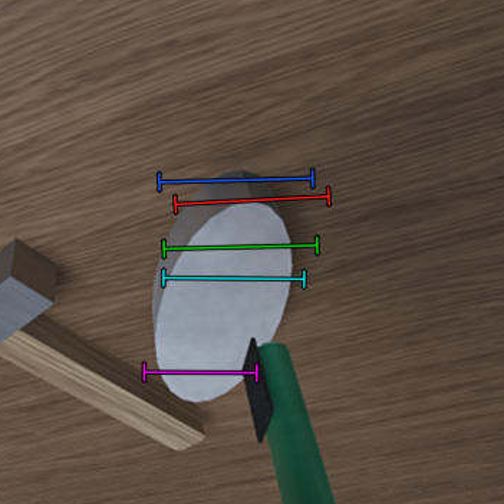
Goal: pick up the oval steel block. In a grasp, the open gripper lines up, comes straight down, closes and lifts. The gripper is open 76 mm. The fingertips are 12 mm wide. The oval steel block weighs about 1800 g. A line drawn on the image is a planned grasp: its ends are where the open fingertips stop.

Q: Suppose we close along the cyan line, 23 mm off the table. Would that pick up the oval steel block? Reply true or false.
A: false
